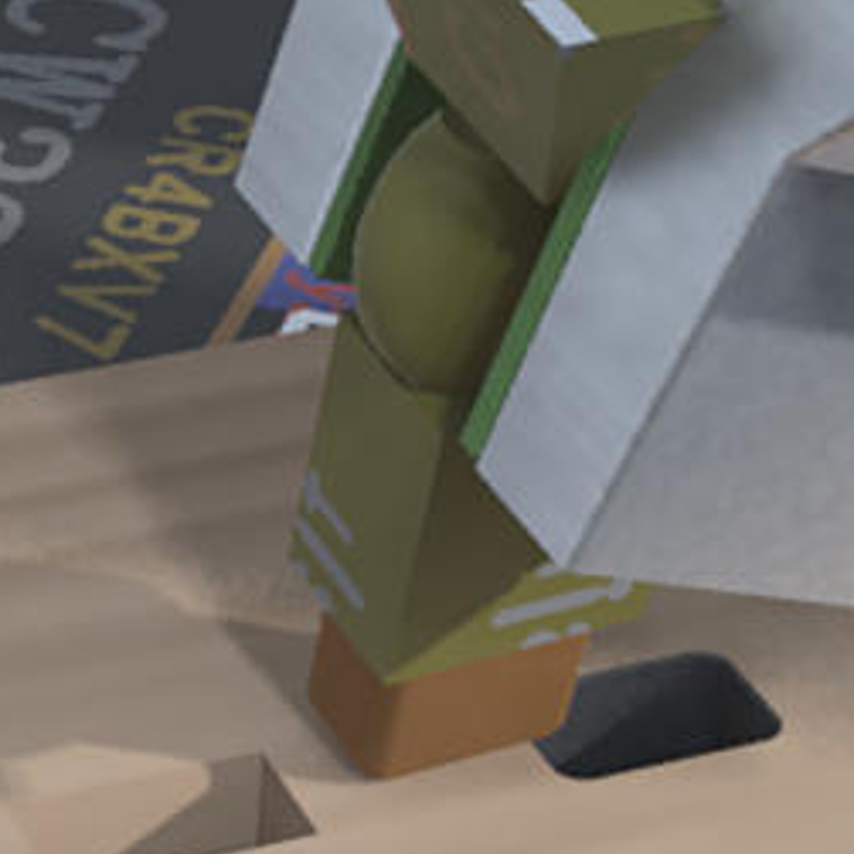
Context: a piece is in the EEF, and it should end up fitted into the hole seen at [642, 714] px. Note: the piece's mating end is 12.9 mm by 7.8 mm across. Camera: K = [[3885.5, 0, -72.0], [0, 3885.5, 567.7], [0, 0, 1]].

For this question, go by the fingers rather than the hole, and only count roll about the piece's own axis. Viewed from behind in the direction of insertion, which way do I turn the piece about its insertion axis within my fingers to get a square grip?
Clockwise
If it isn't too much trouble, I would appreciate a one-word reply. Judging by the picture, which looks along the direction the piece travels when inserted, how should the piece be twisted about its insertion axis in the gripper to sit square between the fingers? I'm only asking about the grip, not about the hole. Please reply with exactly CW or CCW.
CW
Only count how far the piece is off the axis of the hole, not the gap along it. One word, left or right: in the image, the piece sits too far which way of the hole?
left
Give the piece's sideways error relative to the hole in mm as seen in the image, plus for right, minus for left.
-11.1 mm
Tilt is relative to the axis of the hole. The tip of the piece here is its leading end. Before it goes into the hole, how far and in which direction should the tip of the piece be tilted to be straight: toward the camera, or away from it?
6° toward the camera
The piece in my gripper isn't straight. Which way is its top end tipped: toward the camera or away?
Toward the camera.
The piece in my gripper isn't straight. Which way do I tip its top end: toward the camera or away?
Away from the camera.
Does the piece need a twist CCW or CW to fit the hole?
It needs a 6° twist CW.
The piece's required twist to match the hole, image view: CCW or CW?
CW
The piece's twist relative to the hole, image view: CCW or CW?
CCW
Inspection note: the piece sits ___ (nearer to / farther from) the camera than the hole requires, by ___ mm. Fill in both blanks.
Nearer to, 3.1 mm
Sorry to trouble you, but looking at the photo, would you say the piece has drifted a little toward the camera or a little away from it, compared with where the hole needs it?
toward
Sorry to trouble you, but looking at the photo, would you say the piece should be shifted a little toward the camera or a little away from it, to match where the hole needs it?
away
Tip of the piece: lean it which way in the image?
Right
